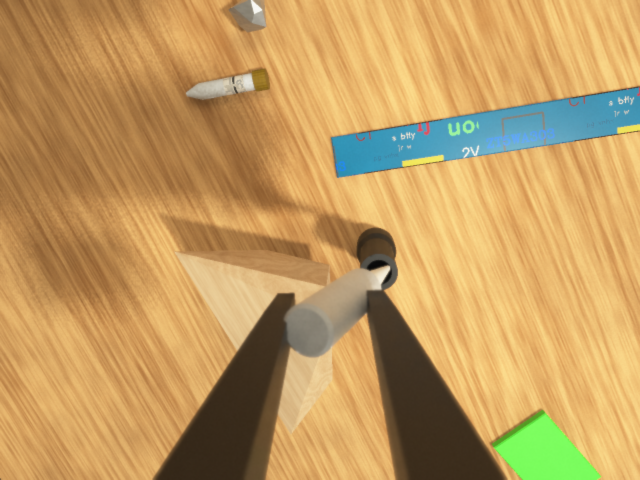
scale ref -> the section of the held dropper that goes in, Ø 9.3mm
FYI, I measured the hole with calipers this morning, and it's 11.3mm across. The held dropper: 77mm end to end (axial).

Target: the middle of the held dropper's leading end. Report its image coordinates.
(387, 267)
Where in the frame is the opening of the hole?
(378, 272)
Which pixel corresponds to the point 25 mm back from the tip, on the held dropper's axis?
(369, 282)
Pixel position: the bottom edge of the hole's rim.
(378, 285)
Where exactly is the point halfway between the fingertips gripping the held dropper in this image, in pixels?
(330, 303)
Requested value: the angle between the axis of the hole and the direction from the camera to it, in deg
16
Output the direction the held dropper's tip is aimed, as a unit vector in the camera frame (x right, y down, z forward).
[0.40, -0.15, 0.91]
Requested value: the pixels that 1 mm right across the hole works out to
2.3
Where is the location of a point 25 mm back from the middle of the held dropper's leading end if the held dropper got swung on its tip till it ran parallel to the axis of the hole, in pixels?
(391, 286)
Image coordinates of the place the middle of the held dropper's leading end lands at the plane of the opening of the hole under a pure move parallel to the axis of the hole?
(386, 259)
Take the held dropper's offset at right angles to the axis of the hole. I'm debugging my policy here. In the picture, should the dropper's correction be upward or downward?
Downward
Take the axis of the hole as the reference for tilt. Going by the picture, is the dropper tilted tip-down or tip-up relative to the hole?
tip-down
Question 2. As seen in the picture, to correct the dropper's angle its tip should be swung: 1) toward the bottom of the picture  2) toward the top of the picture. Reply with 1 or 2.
2
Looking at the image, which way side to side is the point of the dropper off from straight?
Right
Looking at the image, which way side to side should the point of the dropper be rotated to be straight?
Left
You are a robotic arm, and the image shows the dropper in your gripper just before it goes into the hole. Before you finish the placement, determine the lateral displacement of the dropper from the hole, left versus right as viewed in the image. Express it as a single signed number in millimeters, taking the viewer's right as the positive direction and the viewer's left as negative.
+3 mm
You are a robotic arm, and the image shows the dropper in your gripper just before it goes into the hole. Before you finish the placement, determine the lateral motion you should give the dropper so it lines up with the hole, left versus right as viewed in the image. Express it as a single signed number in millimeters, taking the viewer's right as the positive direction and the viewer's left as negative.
-3 mm
